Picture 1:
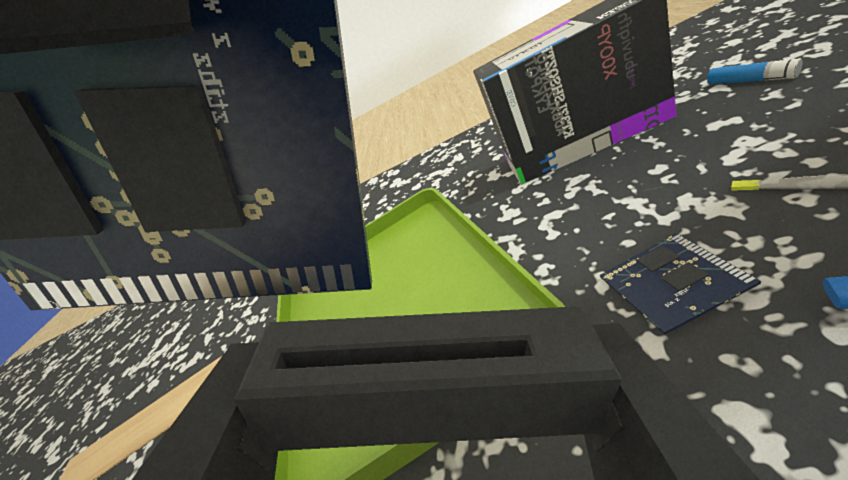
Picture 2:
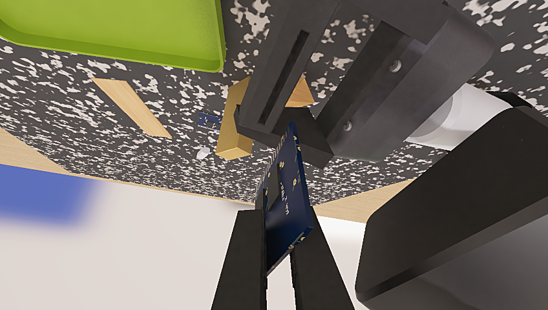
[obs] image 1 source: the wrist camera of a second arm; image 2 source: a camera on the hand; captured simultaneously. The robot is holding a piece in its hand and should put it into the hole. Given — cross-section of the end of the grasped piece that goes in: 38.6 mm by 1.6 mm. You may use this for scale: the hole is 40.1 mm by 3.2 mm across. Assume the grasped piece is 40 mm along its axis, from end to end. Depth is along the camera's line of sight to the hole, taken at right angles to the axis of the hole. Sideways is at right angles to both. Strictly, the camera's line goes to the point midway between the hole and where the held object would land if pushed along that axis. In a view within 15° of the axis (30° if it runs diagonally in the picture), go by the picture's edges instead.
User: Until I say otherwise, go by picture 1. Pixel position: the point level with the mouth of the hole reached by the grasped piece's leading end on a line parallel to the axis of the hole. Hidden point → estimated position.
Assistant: (254, 387)

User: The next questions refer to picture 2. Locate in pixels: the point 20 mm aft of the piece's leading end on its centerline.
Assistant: (274, 201)

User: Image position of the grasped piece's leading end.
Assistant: (272, 159)

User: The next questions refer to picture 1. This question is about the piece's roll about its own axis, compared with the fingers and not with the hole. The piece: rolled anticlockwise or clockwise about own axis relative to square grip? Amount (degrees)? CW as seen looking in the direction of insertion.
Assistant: Clockwise, 23.6°

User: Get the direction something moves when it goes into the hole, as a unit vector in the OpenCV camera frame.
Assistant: [0.04, 0.83, 0.56]

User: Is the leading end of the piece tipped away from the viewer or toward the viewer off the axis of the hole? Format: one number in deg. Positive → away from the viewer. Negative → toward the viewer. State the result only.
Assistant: -1.5

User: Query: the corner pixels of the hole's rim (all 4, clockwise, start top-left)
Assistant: (279, 350), (527, 337), (533, 353), (273, 367)

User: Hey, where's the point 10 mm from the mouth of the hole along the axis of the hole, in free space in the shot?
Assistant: (399, 305)

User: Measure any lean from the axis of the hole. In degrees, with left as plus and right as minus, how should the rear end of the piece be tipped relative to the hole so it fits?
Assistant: +1.6°

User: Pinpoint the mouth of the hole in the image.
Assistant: (403, 351)

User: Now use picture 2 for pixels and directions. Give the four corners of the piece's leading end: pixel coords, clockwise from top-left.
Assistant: (290, 120), (295, 121), (258, 188), (255, 187)

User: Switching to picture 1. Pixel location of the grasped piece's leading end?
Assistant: (208, 296)

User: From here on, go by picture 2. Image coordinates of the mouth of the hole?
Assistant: (280, 84)

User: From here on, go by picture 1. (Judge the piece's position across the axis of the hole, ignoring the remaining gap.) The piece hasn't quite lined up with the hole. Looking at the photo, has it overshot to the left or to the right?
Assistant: It has overshot to the left.

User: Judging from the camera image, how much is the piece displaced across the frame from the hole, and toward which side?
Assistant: 22.1 mm toward the left

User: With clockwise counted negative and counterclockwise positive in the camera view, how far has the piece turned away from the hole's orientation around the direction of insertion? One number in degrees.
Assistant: +2.0°

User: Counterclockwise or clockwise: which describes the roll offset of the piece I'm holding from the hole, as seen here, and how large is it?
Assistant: Counterclockwise, 2.0°.

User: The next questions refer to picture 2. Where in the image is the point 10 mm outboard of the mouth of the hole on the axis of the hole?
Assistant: (282, 98)

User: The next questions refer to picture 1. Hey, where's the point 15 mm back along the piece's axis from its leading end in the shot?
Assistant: (155, 176)

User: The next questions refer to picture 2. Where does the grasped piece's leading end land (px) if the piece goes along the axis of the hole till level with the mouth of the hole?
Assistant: (270, 130)
